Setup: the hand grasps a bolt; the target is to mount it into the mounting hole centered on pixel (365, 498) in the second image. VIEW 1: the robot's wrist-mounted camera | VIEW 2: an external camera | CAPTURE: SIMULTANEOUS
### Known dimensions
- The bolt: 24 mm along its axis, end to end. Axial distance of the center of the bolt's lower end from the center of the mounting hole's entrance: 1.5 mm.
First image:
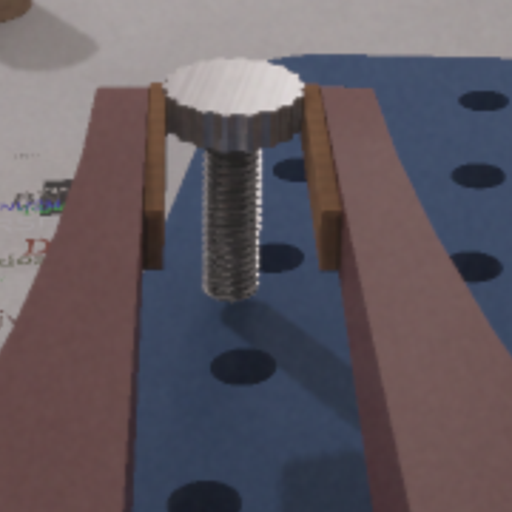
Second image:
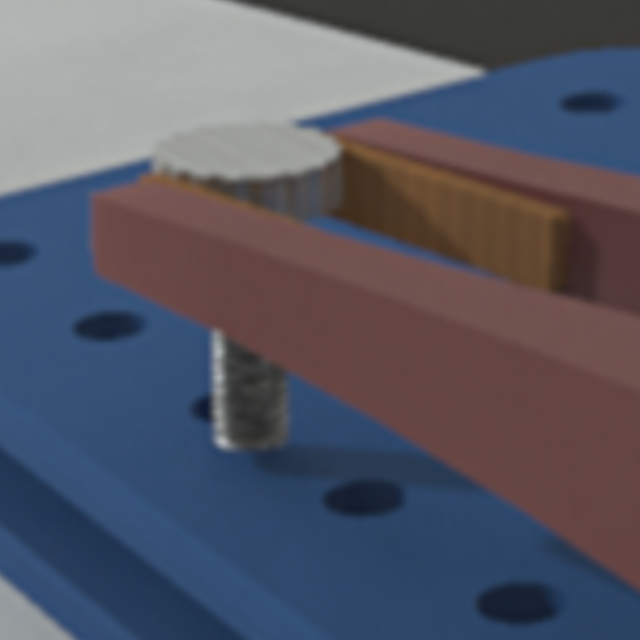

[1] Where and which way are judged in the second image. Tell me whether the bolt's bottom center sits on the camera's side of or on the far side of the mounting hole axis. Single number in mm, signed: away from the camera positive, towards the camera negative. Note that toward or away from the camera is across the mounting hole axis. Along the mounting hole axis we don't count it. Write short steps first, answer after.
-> The second image: bottom at (251, 439), mounting hole at (365, 498)
The first image: bottom at (230, 289), mounting hole at (243, 366)
Let g be the gap along the axis, d the offset away from the second image's camera, and s the offset to the right in the second image
s ≈ -8.6 mm
In the second image it looks 5.2 mm out along the axis: 0.9 g + 0.43 d + 0.01 s = 5.2
In the first image it looks -0.9 mm across the axis (right is positive): 0.63 d + 0.77 s = -0.9
Solving: g = 1.5 mm, d = 9.1 mm
So: 9.1
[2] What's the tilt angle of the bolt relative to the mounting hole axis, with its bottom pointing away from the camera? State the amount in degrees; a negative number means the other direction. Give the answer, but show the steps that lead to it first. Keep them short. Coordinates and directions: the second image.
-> If it were straight, the bolt would be seen about 66° from end-on
It's seen about 68° from end-on
Its back end leans 68 - 66 = 2° away from the camera, so its bottom points towards the camera
So: -2
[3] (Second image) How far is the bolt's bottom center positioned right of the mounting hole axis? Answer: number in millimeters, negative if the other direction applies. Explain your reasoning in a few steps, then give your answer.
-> Bottom at (251, 439), mounting hole at (365, 498)
Gap along the axis ≈ 1.5 mm
Pushed straight in, it lands at (253, 456)
Its miss has a component of 110.1 px left
Scale that way ≈ 12.87 px/mm
Offset = 110.1 / 12.87 = 8.6 mm
So: -8.6
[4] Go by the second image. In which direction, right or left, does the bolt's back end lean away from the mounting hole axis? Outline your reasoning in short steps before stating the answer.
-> Bottom at (251, 439)
20 mm back along its center line: (247, 194)
If it were straight, that would be at (235, 198)
The difference has a component of 12.4 px right
At about 13.15 px/mm, that's 12.4 / 13.15 = 0.9 mm
Its back end leans asin(0.9 / 20) = 3° that way, so its bottom points left
So: right
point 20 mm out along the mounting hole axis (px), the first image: (233, 186)
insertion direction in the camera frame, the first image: [0.06, 0.94, 0.33]
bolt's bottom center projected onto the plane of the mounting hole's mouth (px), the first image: (231, 302)
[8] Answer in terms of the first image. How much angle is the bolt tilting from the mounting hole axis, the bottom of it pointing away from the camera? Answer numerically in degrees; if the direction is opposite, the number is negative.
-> 0
